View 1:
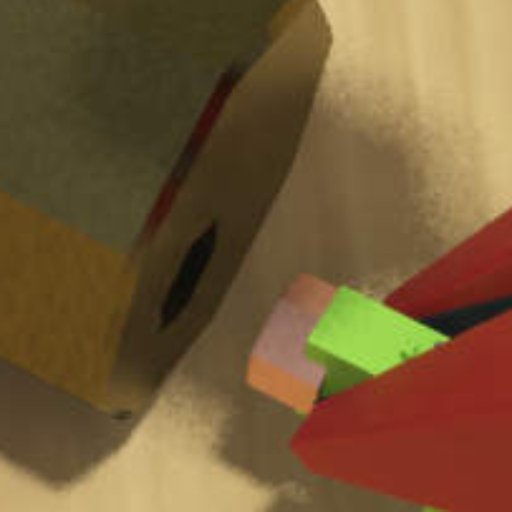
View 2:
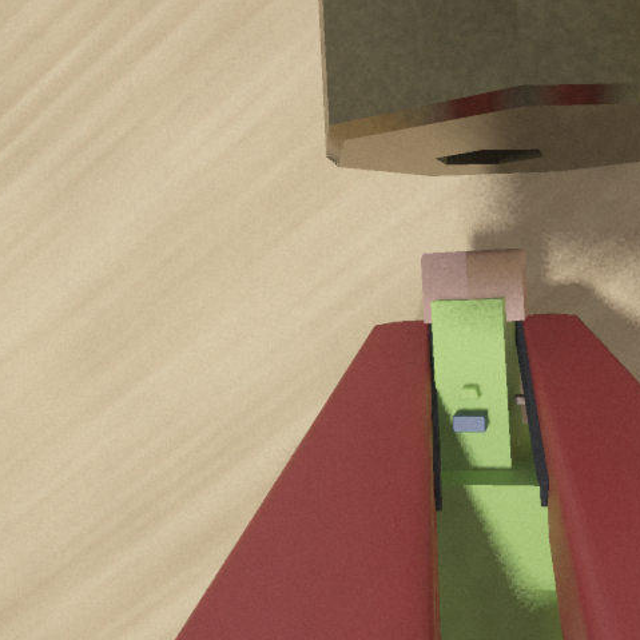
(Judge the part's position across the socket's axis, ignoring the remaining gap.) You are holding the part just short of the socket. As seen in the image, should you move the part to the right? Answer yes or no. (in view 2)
Yes
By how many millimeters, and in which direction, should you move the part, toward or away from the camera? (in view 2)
2.6 mm away from the camera
